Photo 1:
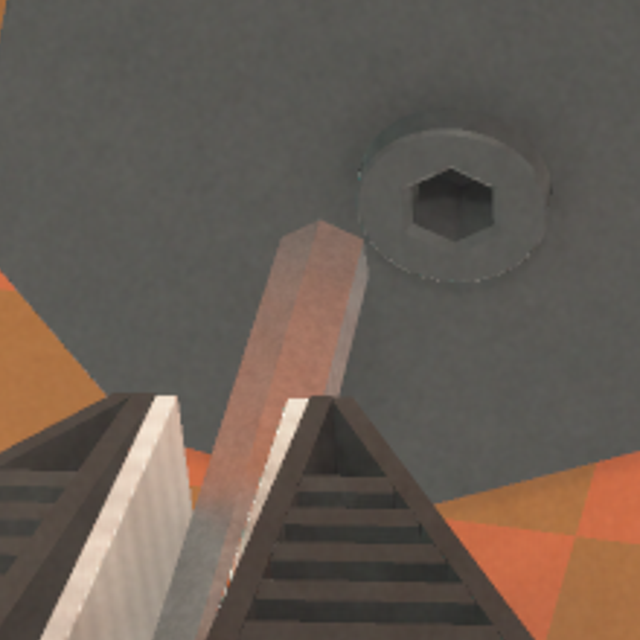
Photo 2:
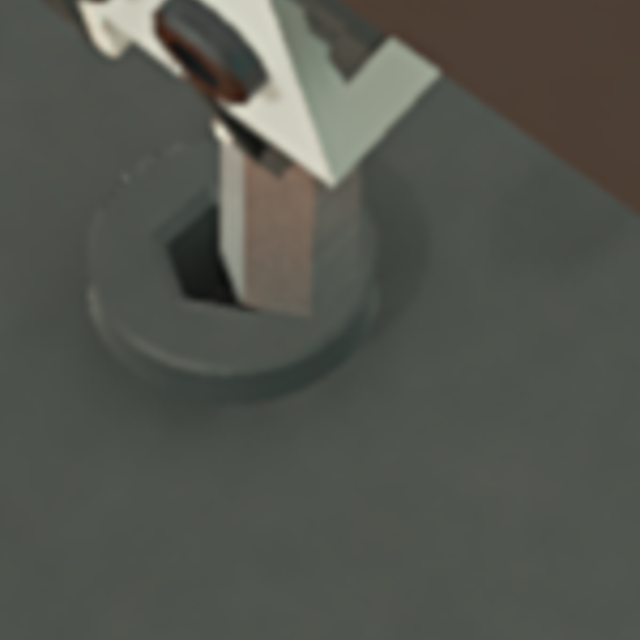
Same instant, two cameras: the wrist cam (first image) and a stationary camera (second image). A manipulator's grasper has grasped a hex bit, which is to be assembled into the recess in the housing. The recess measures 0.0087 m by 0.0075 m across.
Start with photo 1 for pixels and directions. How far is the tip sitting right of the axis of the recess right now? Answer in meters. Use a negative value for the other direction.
-0.0101
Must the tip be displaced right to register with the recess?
yes
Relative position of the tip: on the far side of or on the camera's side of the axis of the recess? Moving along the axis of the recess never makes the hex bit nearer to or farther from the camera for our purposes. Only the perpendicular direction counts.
camera's side
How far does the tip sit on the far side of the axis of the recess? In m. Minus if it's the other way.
-0.0024
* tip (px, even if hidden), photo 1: [326, 252]
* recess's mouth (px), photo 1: [451, 211]
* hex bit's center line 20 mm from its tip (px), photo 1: [276, 428]
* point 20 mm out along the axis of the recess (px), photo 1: [432, 363]
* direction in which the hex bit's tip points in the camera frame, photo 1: [0.06, -0.65, 0.75]
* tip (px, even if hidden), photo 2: [289, 267]
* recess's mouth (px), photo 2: [232, 249]
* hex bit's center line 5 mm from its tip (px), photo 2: [290, 217]
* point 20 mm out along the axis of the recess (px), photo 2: [217, 43]
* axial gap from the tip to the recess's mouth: 0.0115 m
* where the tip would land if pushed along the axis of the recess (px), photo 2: [295, 380]
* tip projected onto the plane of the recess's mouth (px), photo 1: [345, 170]
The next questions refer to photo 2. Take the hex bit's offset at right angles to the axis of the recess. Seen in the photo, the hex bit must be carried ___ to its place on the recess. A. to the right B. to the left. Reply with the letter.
B
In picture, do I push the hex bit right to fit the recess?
No
